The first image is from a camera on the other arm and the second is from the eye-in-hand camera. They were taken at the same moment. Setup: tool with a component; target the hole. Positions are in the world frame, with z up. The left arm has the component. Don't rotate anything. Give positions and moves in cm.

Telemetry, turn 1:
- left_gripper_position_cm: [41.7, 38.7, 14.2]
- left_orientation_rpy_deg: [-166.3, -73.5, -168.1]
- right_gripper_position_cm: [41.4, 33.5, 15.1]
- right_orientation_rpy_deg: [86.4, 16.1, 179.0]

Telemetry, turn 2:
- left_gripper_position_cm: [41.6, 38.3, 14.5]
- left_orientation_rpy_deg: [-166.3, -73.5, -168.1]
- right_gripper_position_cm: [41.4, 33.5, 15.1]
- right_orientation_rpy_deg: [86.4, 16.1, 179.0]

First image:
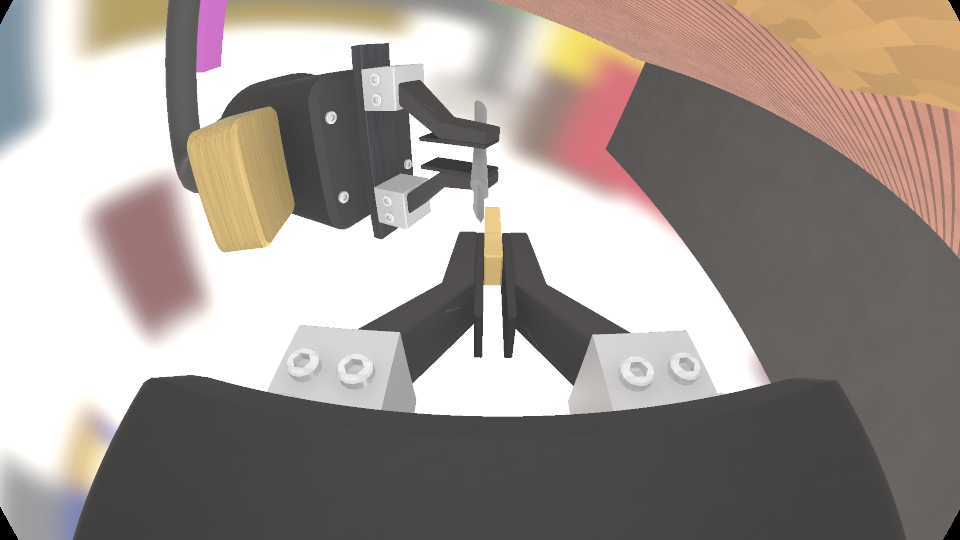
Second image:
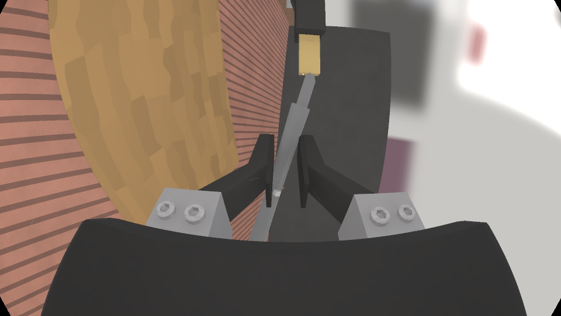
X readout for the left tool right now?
41.6 cm
